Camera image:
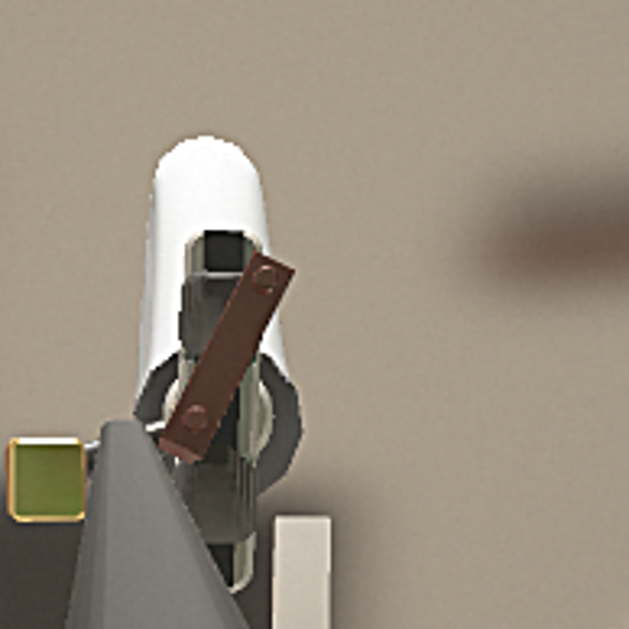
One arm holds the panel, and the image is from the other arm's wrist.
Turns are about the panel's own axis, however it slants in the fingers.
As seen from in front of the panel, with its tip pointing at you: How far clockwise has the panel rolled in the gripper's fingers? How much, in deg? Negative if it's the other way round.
24
